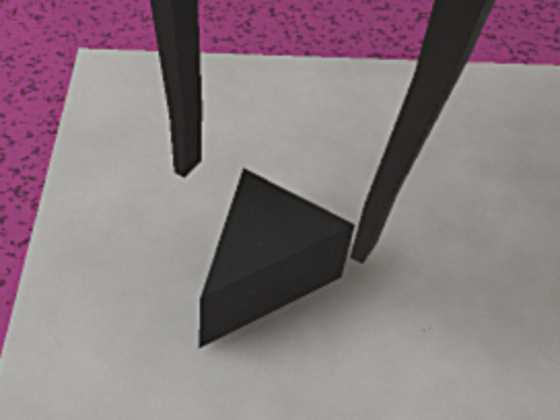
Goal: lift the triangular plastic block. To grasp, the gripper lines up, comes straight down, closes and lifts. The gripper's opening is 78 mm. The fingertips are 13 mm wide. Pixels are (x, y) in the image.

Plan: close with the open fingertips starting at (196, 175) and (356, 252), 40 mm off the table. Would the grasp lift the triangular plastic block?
No.
